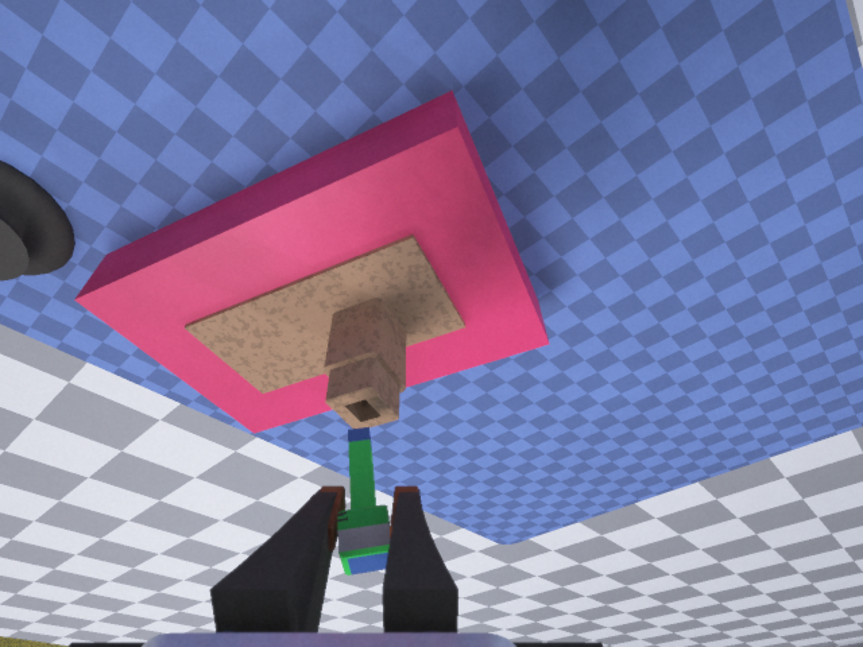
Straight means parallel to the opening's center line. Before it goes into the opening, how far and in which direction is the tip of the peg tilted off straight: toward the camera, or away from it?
4° away from the camera
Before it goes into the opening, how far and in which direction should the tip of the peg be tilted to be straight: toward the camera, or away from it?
4° toward the camera
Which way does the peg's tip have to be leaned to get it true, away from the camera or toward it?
Toward
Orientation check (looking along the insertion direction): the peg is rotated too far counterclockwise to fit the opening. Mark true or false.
False
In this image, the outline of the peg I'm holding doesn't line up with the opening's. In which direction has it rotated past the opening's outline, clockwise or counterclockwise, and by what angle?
Clockwise, 25°.
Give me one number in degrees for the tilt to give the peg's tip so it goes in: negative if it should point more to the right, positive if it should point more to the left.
-7°
